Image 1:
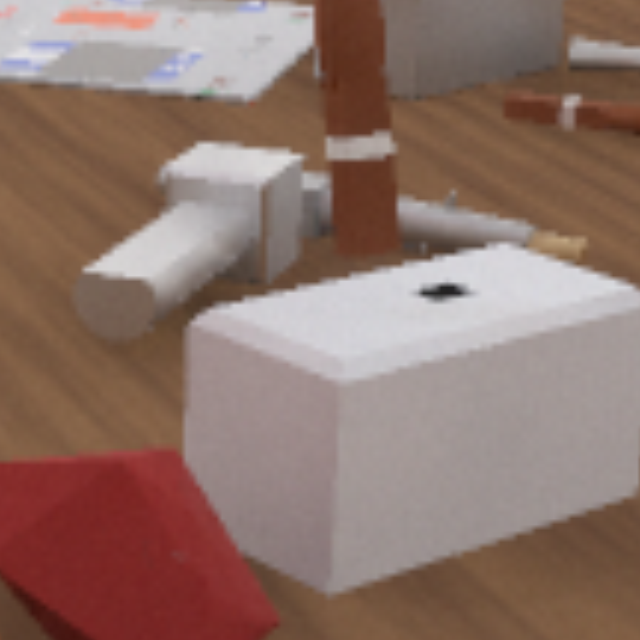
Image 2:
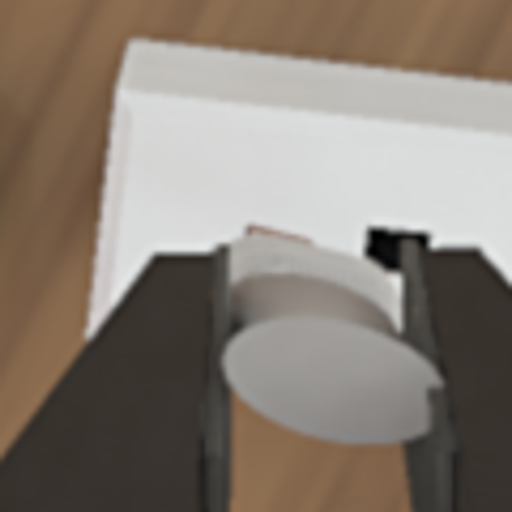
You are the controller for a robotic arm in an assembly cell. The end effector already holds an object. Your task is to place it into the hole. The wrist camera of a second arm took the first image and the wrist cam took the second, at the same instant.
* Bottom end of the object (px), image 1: (368, 253)
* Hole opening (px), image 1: (443, 291)
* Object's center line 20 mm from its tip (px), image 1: (353, 68)
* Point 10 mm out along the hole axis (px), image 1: (449, 205)
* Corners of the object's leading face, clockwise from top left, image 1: (335, 256), (379, 248), (401, 250), (357, 258)
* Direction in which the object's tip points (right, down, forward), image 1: [0.09, 0.98, 0.20]
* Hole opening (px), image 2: (396, 251)
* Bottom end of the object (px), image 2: (273, 252)
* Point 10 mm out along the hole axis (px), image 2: (404, 284)
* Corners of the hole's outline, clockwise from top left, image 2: (366, 224), (433, 232), (426, 278), (360, 270)
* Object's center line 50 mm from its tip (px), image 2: (307, 323)
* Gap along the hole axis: 6.2 mm
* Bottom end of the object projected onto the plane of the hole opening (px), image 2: (272, 232)
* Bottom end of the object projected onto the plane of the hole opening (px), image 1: (365, 308)
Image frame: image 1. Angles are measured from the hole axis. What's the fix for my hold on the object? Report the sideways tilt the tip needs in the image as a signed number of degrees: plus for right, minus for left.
-8°
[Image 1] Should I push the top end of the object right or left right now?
Right
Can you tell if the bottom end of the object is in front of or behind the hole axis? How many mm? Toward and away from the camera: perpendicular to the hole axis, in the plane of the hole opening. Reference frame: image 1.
In front, 7.9 mm
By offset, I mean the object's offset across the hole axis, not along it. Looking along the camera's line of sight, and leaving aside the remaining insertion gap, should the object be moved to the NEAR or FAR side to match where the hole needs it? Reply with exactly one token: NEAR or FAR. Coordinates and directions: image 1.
FAR
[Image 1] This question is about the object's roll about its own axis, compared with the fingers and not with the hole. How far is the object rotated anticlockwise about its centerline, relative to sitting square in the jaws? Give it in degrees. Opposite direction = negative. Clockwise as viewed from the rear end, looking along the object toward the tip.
-15
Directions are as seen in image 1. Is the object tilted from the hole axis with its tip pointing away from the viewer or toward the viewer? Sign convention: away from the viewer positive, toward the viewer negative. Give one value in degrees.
-9
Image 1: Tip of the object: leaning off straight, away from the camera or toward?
Toward
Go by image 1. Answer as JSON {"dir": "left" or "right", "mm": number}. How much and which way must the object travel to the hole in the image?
{"dir": "right", "mm": 8.5}
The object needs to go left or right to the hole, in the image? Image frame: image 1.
Right
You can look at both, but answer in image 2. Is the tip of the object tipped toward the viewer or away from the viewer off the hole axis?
Away
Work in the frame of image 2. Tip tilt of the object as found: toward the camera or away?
As found, the tip is tilted 11° away from the camera.
